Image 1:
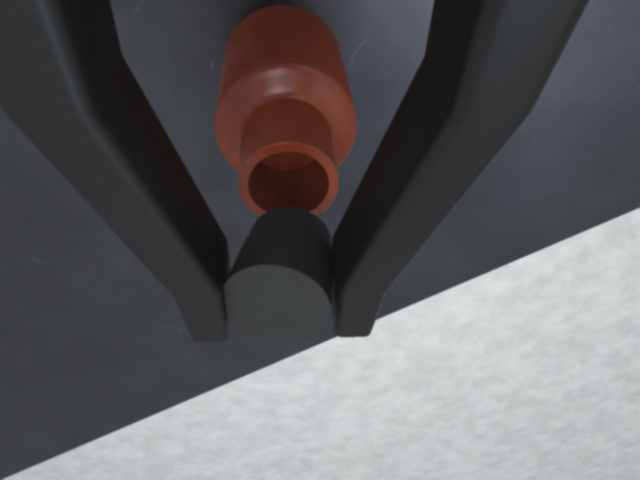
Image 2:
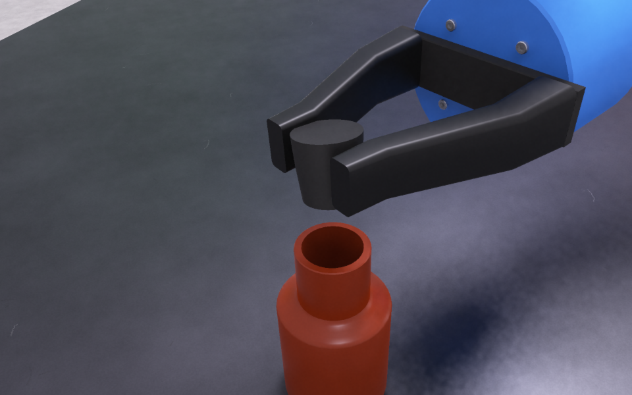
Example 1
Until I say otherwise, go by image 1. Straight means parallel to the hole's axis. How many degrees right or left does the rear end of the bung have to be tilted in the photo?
10° right.
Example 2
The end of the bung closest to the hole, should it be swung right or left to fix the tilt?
It should be swung left.
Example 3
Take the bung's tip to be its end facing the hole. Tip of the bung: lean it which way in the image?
Left
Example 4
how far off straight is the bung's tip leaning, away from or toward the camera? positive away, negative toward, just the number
+5°
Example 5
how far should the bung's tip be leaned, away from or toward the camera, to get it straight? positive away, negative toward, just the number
-5°
